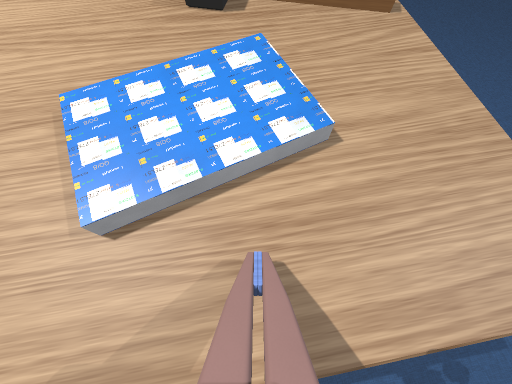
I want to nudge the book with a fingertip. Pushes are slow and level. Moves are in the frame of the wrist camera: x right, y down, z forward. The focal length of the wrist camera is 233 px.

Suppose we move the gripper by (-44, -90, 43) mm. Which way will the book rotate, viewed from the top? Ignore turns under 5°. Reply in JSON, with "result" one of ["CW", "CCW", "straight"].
{"result": "straight"}

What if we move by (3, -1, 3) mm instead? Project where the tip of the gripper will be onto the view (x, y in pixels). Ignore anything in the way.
(262, 254)

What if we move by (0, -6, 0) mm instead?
(257, 248)

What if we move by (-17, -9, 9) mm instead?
(233, 239)

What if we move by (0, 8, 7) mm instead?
(257, 265)
